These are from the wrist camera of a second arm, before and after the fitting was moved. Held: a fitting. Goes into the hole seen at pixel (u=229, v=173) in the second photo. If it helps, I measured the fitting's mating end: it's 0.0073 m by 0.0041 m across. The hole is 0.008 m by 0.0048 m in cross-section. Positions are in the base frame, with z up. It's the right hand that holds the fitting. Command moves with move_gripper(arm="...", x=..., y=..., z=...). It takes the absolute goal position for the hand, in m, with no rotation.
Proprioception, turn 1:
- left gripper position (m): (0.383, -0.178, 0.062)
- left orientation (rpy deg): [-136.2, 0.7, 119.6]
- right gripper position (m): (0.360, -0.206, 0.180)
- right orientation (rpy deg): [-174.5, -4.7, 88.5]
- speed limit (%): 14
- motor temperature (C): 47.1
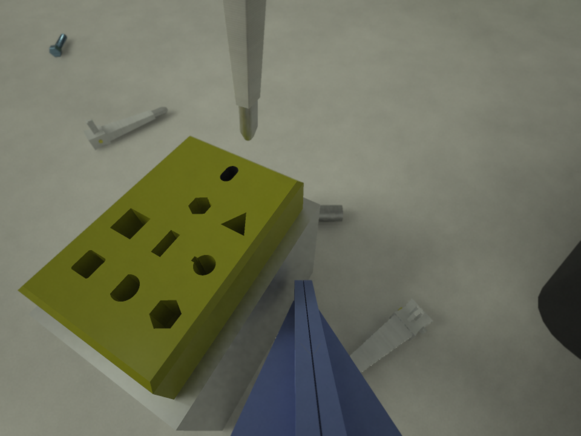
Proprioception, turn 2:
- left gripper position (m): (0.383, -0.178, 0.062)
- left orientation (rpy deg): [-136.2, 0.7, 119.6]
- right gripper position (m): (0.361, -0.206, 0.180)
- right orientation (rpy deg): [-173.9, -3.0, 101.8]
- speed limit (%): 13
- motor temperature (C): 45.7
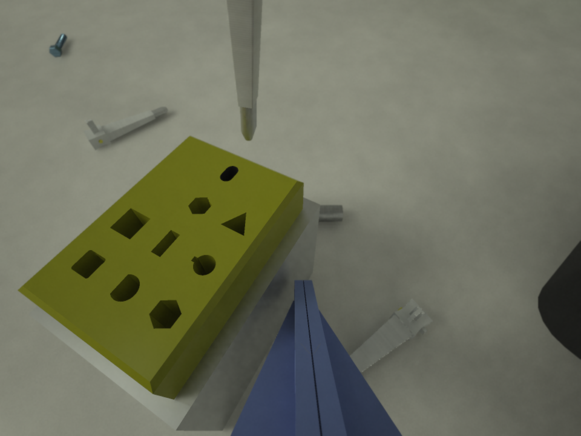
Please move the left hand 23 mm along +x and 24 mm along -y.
move_gripper(arm="left", x=0.406, y=-0.202, z=0.062)

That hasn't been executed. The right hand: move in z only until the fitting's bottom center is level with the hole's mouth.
move_gripper(arm="right", x=0.361, y=-0.206, z=0.163)
